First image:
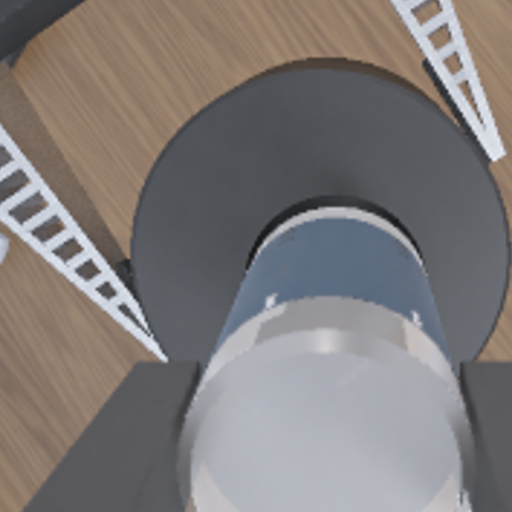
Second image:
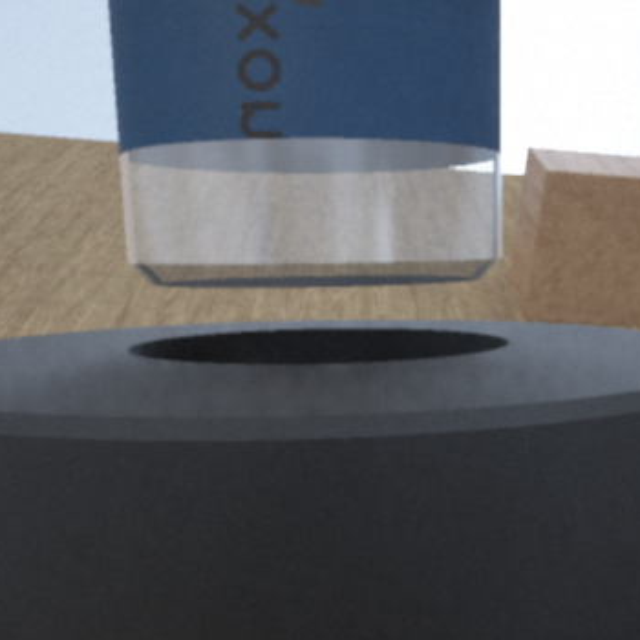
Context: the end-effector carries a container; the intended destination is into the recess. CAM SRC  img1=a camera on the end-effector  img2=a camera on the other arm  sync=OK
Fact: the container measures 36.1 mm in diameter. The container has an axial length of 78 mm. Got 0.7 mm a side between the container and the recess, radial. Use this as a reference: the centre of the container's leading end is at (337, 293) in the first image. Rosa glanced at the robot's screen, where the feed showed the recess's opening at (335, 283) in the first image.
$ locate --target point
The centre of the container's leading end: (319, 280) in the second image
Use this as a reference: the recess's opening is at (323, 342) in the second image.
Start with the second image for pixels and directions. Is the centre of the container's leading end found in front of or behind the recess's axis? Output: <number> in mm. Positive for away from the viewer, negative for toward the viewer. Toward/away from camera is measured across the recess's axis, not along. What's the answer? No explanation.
0
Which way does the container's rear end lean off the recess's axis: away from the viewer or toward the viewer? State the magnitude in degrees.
0°
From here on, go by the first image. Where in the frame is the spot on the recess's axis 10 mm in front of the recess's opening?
(334, 298)
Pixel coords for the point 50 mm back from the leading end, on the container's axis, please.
(331, 389)
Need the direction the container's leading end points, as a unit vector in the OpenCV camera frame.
[0.00, -0.24, 0.97]
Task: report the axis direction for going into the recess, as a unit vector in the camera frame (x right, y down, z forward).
[0.00, -0.25, 0.97]
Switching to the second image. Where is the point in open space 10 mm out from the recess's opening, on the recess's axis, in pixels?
(319, 240)
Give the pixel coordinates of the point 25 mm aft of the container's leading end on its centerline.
(309, 12)
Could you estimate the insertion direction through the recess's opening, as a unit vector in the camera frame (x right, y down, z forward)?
[0.01, 0.98, 0.19]
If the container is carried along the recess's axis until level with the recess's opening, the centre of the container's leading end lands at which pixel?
(321, 342)
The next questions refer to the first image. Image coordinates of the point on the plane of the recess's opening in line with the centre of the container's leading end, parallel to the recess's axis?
(337, 284)
